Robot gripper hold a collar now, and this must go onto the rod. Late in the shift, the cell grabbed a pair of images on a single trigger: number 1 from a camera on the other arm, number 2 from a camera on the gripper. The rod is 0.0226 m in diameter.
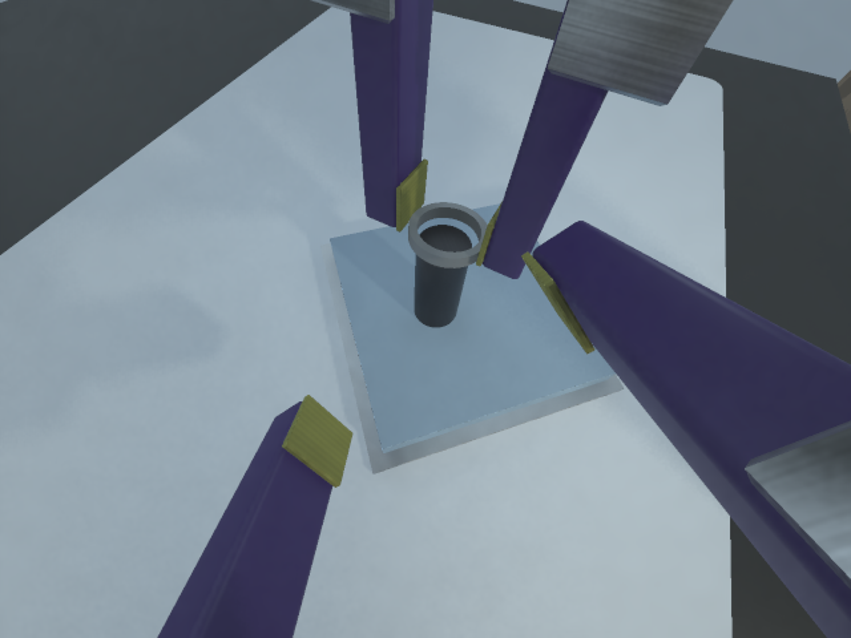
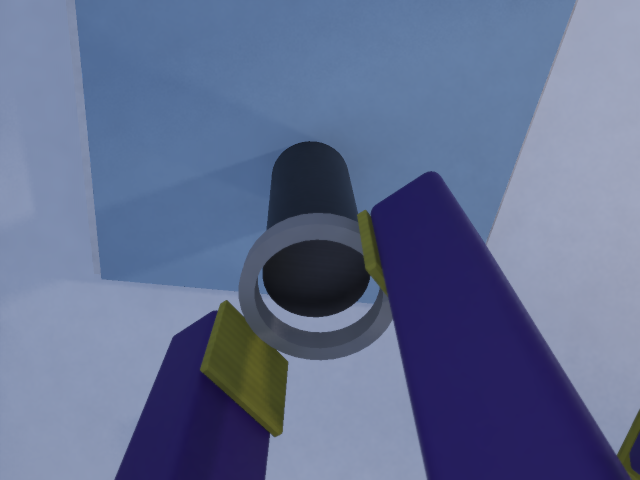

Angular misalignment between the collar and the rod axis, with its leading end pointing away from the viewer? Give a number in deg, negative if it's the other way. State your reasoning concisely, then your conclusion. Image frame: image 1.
Leading end at (447, 239)
10 mm back along its center line: (451, 218)
If it were straight, that would be at (450, 220)
The difference has a component of 1.8 px away from the viewer
At about 2.0 px/mm, that's 1.8 / 2.0 = 0.9 mm
Its tail end leans asin(0.9 / 10) = 5° that way, so its leading end points toward the viewer
=> -5
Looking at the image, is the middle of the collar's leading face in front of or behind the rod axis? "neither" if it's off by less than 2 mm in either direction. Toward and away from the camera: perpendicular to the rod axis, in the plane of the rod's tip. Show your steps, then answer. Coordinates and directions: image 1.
Image 1: leading end at (447, 239), rod at (444, 245)
Image 2: leading end at (319, 282), rod at (316, 275)
Let g be the gap along the axis, d the offset away from image 1's camera, and s the offset to the right in image 1
s ≈ 0.9 mm
In image 1 it looks 2.6 mm out along the axis: 0.66 g + 0.75 d = 2.6
In image 2 it looks 1.5 mm out along the axis: 0.58 g - 0.49 d - 0.65 s = 1.5
Solving: g = 3.7 mm, d = 0.2 mm
=> neither
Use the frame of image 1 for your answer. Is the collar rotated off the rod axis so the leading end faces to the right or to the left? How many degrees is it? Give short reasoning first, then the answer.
Leading end at (447, 239)
10 mm back along its center line: (451, 218)
If it were straight, that would be at (450, 220)
The difference has a component of 1.0 px to the right
At about 2.74 px/mm, that's 1.0 / 2.74 = 0.4 mm
Its tail end leans asin(0.4 / 10) = 2° that way, so its leading end points to the left
=> 2° left
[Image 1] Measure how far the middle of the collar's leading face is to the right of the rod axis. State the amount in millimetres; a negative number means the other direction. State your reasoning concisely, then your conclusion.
Leading end at (447, 239), rod at (444, 245)
Gap along the axis ≈ 3.7 mm
Pushed straight on, it lands at (446, 245)
Its miss has a component of 2.2 px to the right
Scale that way ≈ 2.51 px/mm
Offset = 2.2 / 2.51 = 0.9 mm
=> 0.9
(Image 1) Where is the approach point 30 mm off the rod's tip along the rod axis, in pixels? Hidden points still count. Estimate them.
(452, 183)
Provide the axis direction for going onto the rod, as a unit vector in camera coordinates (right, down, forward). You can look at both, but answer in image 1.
[-0.05, 0.48, 0.87]
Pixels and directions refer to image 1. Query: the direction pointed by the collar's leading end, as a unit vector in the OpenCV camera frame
[-0.09, 0.56, 0.83]
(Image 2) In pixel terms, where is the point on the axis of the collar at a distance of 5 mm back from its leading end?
(318, 296)
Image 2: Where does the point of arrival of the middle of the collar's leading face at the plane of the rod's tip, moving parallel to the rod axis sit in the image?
(318, 271)
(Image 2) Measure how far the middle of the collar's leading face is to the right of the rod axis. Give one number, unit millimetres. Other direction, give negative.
0.4
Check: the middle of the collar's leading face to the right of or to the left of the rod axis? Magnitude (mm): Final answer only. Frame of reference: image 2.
0.4 mm right
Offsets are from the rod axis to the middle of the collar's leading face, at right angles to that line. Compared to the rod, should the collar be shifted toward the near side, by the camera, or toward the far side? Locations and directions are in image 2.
Toward the far side, 0.8 mm.
